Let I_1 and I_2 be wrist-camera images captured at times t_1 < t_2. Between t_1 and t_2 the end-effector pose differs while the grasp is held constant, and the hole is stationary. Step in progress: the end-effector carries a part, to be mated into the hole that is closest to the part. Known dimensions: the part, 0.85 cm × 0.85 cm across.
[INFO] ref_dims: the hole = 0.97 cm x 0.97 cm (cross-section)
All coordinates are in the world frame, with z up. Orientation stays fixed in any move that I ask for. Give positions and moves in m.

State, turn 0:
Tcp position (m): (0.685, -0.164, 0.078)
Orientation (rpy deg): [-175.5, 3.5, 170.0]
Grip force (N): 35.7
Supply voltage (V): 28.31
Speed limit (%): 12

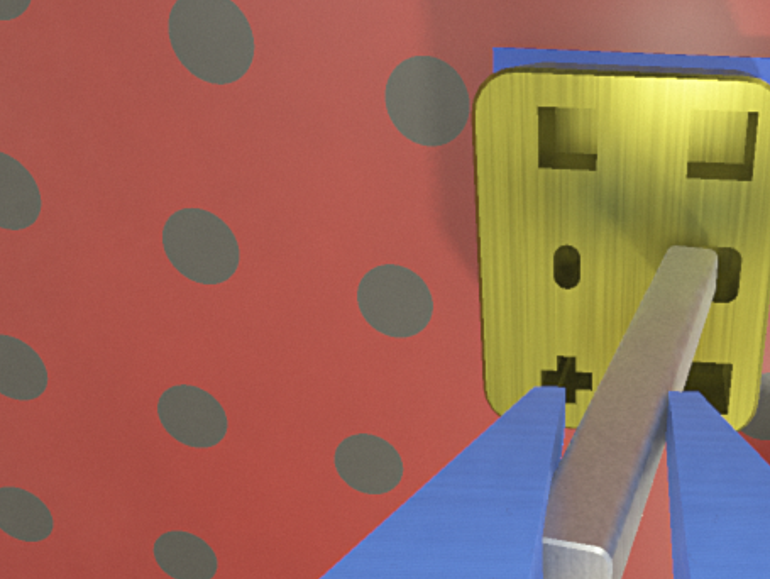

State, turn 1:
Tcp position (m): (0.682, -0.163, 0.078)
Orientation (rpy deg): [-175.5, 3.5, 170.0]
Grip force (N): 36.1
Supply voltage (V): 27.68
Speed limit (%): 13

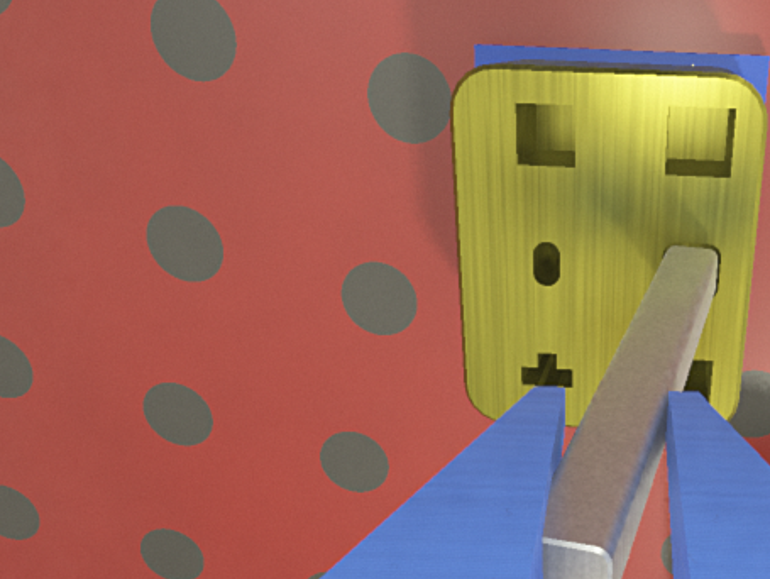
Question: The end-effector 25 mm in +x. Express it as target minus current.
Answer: (0.025, 0.000, 0.000)
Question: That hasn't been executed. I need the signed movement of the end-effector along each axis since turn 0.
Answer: (-0.003, 0.001, 0.000)
